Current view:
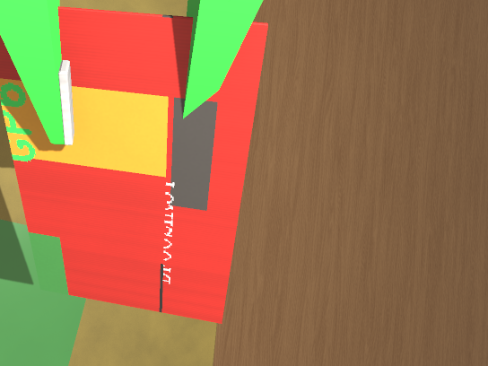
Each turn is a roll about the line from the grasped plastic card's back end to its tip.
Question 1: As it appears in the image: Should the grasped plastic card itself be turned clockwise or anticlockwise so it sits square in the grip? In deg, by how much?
15° anticlockwise
